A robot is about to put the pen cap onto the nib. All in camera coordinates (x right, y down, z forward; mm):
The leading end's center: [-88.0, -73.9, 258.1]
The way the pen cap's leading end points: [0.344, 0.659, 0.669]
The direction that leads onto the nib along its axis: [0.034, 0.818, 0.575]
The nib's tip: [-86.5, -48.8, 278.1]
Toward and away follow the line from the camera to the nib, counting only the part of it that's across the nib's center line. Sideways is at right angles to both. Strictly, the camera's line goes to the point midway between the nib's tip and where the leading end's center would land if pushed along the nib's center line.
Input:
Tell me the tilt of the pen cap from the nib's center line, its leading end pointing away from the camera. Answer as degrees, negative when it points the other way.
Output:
3
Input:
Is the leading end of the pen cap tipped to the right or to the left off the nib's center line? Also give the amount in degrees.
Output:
Right, 21°
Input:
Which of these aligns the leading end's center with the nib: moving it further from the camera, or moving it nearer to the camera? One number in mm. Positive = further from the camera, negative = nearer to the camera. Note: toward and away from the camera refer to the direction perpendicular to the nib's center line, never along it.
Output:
1.8
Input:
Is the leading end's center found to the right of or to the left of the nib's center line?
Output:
Left
